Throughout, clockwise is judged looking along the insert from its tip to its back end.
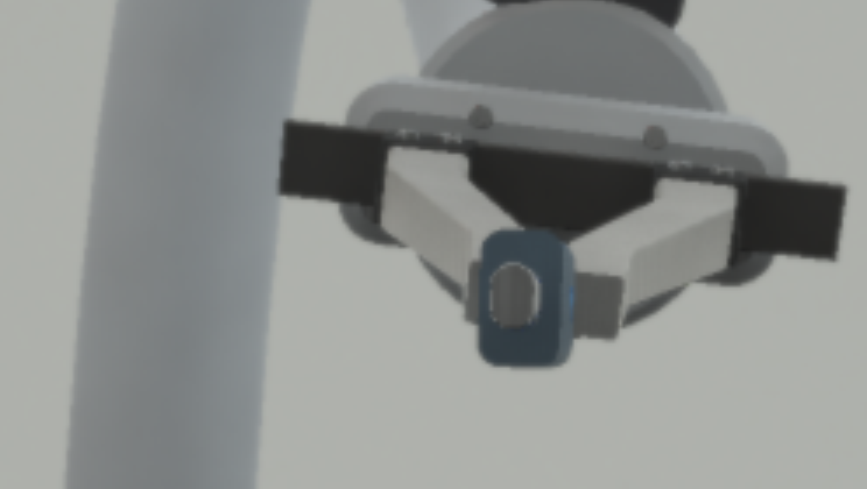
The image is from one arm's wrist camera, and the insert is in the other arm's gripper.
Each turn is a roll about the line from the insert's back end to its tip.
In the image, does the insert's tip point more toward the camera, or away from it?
Toward
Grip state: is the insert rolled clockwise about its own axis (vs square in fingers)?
No
